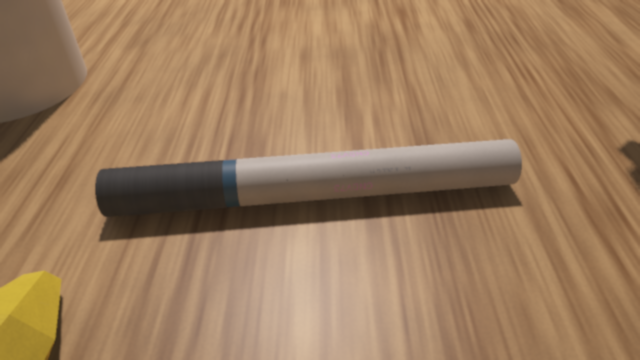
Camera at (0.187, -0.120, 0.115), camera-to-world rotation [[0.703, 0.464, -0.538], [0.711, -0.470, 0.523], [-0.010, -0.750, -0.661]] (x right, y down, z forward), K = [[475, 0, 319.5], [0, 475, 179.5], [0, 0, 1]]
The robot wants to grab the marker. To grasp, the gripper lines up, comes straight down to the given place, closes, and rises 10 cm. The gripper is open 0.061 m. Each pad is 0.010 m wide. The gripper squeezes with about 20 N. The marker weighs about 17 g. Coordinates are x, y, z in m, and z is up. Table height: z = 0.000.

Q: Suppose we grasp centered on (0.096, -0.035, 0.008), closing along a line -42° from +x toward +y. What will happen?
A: It's held firmly, and lifts cleanly.
